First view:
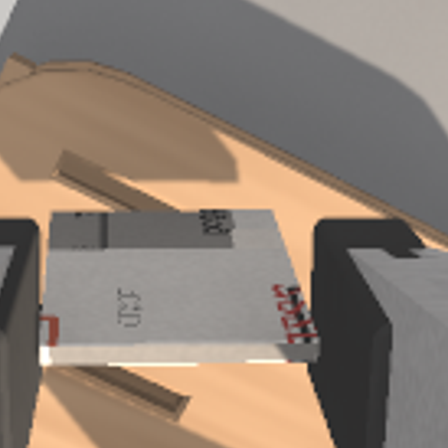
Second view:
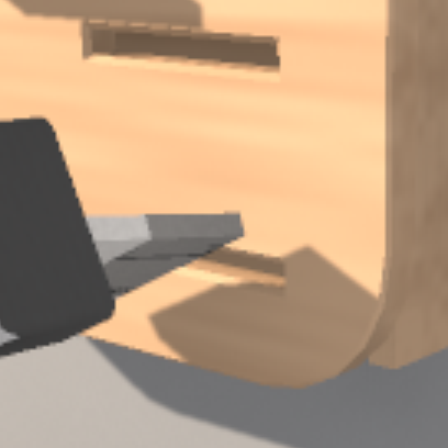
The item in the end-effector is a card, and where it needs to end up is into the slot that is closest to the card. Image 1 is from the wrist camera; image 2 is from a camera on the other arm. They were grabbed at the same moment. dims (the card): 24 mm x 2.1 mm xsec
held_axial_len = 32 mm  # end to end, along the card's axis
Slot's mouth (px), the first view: (160,213)
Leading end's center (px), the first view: (161,218)
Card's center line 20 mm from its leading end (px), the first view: (172,295)
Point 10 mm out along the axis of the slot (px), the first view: (164,232)
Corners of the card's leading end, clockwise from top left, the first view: (50,210), (272,209), (271,227), (51,228)
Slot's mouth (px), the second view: (186,257)
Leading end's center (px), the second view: (164,264)
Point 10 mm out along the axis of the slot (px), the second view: (110,279)
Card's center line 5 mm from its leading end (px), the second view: (123,266)
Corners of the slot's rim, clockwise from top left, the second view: (101,228), (279,264), (280,290), (103,251)
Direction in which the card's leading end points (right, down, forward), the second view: [0.69, -0.17, 0.70]
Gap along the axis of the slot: 3 mm
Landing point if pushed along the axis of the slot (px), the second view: (186,257)
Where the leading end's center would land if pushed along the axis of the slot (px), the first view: (160,213)
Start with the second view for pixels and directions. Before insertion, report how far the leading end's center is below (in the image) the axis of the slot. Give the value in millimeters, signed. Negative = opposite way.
0
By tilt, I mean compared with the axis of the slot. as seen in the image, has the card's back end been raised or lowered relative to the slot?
it's been raised.
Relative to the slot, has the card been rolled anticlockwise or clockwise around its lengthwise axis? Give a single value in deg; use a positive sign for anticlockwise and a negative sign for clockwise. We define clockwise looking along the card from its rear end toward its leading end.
26
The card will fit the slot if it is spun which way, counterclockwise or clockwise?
clockwise
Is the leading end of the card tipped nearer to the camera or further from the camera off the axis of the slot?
Nearer
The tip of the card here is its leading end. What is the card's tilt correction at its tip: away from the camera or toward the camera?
The tip needs 2° away from the camera.
